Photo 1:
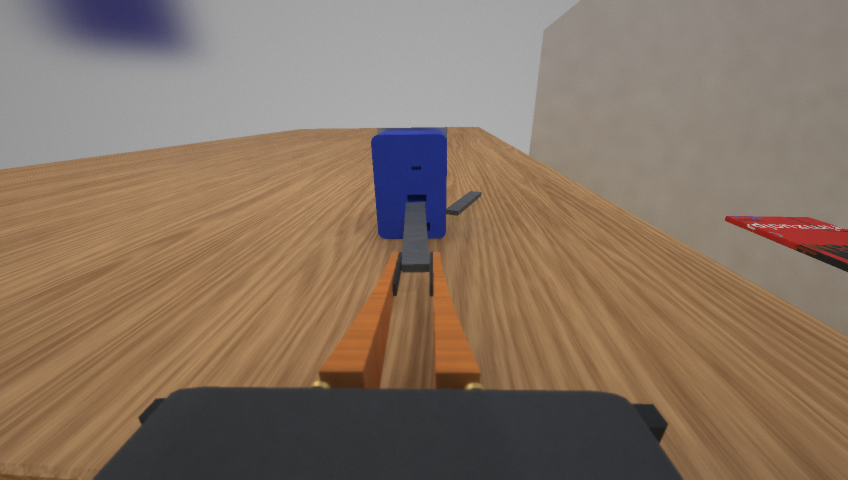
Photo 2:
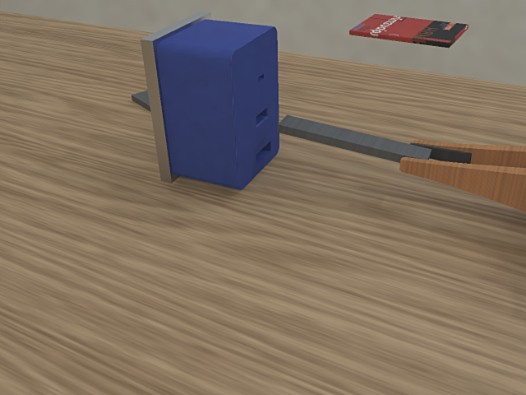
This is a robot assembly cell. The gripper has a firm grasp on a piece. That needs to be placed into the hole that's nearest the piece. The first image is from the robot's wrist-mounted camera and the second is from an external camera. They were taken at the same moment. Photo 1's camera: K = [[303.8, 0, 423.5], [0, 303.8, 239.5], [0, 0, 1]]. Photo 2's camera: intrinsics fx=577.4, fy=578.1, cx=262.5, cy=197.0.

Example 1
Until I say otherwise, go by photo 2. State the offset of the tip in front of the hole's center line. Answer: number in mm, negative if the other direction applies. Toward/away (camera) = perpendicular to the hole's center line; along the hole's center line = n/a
-0.2
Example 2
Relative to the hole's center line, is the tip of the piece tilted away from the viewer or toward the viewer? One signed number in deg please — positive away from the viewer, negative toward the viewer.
-5
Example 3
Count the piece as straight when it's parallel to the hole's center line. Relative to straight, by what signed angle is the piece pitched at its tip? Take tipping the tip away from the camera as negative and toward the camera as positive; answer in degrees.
+5°
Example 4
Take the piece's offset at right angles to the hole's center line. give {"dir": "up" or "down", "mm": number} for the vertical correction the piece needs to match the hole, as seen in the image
{"dir": "up", "mm": 1.6}
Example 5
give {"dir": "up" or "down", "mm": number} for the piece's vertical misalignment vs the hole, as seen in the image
{"dir": "down", "mm": 1.6}
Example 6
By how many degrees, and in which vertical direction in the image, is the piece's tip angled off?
4° up
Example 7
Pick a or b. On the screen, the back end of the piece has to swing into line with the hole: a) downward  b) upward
b
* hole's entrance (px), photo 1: (416, 198)
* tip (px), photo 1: (415, 205)
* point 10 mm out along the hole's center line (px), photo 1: (416, 202)
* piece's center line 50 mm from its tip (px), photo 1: (415, 238)
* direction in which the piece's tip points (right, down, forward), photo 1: [-0.03, -0.48, 0.88]
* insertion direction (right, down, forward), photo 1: [0.02, -0.39, 0.92]
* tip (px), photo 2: (282, 123)
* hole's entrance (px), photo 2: (262, 117)
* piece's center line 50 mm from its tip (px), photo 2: (370, 145)
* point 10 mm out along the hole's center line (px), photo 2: (278, 119)
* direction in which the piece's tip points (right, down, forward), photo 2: [-0.91, -0.26, 0.31]
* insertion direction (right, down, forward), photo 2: [-0.90, -0.21, 0.39]
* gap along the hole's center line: 12.3 mm
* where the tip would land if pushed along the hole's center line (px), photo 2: (261, 119)
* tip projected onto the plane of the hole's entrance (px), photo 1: (416, 200)
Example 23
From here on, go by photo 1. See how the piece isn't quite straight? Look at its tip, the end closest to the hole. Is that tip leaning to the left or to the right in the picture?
Left
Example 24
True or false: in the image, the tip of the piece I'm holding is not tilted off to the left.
False
